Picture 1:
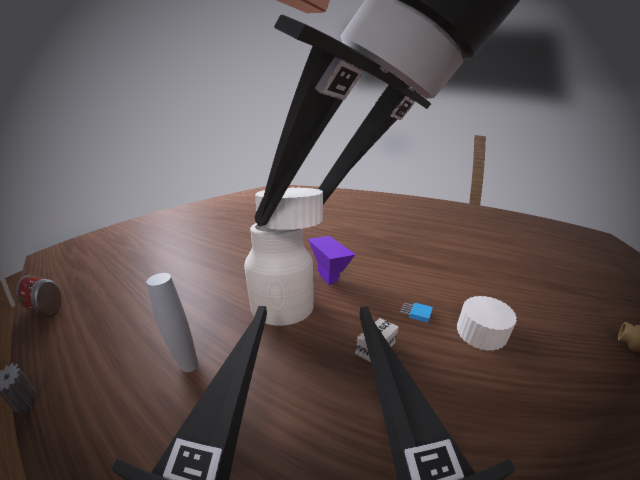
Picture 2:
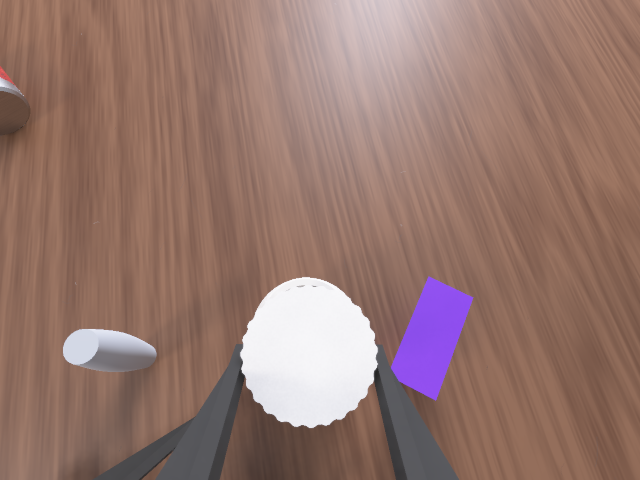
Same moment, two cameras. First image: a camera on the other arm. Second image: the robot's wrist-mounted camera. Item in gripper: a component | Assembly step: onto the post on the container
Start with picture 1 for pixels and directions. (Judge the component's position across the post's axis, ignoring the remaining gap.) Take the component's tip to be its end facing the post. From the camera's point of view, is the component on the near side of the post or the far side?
The near side.
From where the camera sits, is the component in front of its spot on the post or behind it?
in front
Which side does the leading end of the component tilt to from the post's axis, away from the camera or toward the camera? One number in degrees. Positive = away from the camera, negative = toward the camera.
0.0
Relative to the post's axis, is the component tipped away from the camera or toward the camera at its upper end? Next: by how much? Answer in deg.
0.0 deg
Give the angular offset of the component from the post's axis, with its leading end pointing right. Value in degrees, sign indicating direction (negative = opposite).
0.0
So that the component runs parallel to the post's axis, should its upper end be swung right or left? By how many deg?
0.0 deg
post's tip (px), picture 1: (276, 225)
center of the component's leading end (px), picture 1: (289, 219)
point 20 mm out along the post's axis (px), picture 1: (275, 200)
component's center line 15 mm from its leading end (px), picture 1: (289, 199)
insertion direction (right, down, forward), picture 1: [0.00, 0.94, 0.33]
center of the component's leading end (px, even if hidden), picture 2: (309, 355)
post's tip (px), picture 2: (305, 322)
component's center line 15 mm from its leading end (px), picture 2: (309, 352)
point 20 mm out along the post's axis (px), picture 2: (305, 314)
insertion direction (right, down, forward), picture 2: [-0.03, 0.35, 0.94]
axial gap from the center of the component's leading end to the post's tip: 6.4 mm
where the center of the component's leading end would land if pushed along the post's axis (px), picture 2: (309, 356)
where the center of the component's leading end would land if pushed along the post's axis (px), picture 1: (290, 228)
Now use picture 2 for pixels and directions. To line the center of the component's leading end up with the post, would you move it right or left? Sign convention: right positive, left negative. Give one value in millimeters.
-1.7
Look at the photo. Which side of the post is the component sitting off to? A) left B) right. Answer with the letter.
B
